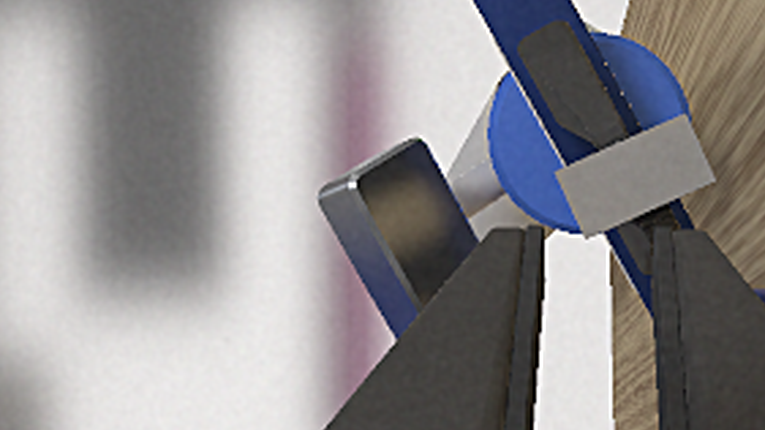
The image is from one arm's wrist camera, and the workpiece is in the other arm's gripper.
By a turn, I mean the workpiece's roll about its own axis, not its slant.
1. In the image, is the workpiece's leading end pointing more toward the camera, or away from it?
Toward

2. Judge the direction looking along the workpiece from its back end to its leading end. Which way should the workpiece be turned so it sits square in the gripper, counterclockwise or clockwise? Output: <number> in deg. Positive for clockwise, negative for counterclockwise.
+5

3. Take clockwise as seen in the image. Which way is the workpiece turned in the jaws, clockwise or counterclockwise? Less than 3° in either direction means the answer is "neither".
Clockwise

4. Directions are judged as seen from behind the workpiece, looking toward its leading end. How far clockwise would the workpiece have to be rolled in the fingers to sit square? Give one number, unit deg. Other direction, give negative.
+5
